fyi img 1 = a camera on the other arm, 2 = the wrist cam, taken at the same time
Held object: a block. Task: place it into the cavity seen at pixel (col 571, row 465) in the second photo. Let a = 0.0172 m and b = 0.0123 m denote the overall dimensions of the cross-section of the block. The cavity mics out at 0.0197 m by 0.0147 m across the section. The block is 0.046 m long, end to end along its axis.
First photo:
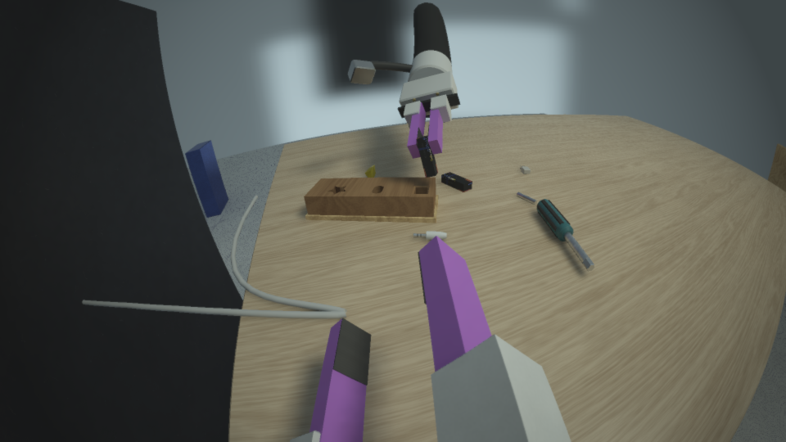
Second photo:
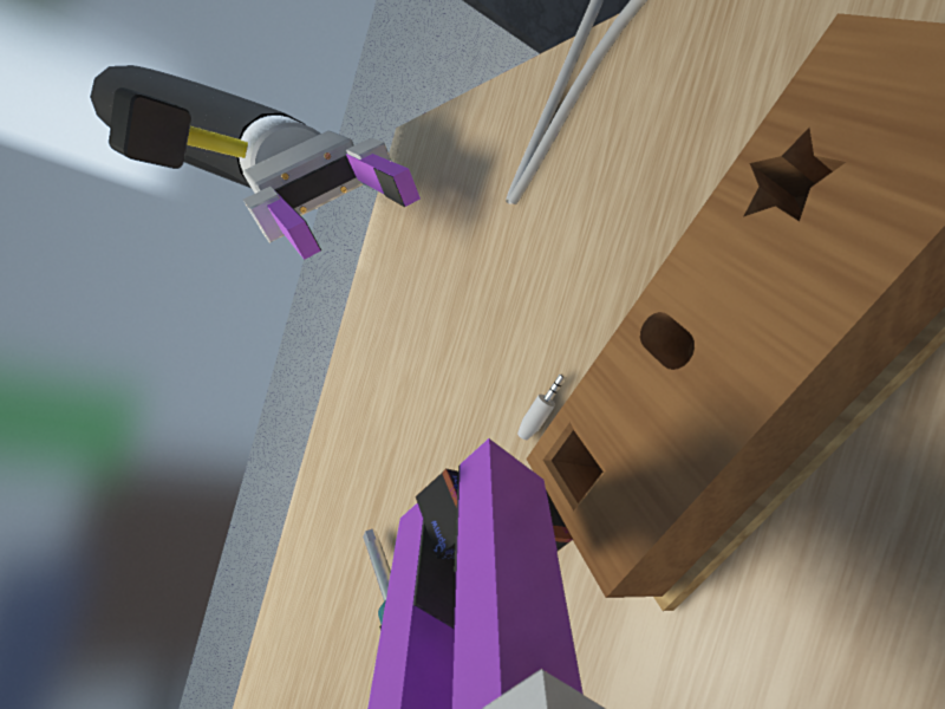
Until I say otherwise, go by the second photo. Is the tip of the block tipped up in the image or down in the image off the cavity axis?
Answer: Down
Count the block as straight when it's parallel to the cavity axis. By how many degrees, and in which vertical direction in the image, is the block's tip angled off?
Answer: 3° down
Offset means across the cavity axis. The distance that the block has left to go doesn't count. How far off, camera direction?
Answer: 2.7 mm too close to the camera.
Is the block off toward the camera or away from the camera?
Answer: toward the camera
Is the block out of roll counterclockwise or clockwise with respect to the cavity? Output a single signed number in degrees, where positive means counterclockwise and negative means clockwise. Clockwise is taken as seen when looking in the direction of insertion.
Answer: -7
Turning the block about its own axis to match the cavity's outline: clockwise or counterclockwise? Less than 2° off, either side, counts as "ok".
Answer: Counterclockwise
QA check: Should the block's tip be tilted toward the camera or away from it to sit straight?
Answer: The tip should be tilted 15° toward the camera.
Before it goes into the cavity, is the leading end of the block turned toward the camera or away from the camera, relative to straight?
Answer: away
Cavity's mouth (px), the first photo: (421, 189)
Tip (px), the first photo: (432, 175)
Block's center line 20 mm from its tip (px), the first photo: (428, 158)
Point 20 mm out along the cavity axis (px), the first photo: (420, 173)
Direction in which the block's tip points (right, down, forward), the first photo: [0.26, 0.91, 0.32]
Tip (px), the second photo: (545, 525)
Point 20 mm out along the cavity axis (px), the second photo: (525, 457)
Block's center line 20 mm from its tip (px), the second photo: (506, 520)
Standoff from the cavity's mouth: 12.2 mm
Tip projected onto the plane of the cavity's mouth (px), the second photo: (573, 527)
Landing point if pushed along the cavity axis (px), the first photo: (432, 184)
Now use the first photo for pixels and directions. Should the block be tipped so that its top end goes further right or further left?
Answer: right
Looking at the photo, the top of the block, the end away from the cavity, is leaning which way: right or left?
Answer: left
